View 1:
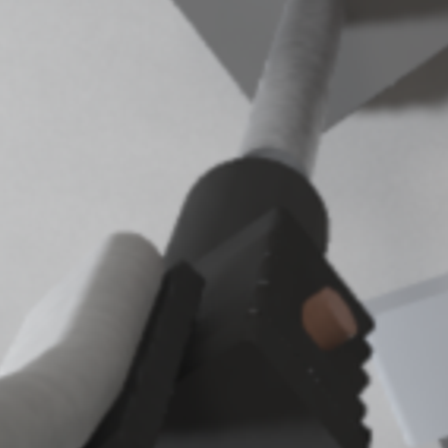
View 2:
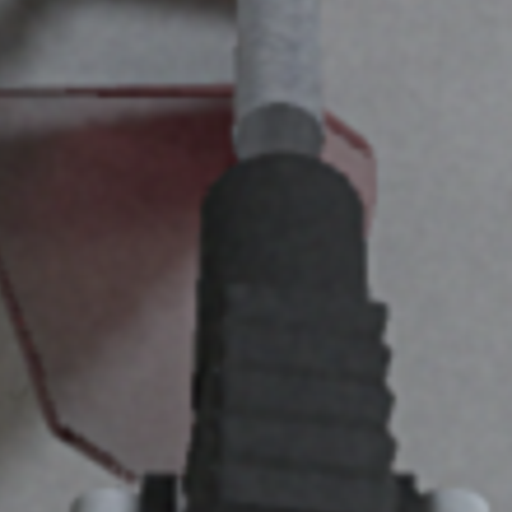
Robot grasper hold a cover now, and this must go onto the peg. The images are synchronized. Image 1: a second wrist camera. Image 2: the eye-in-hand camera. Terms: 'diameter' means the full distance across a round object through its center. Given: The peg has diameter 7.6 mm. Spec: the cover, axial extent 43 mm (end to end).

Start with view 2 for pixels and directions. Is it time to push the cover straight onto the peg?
Yes. It's lined up and straight, so slide it straight on.
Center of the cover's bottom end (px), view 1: (255, 227)
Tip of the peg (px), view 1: (269, 186)
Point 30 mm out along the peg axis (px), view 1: (232, 322)
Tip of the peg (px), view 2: (279, 140)
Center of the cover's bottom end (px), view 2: (282, 217)
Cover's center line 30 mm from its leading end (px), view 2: (282, 479)
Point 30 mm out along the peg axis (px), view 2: (279, 378)
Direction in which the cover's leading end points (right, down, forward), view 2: [0.00, -0.50, 0.86]
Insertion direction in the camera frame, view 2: [0.00, -0.51, 0.86]
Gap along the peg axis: 10.7 mm
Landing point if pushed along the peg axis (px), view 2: (282, 140)
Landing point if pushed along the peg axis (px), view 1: (266, 184)
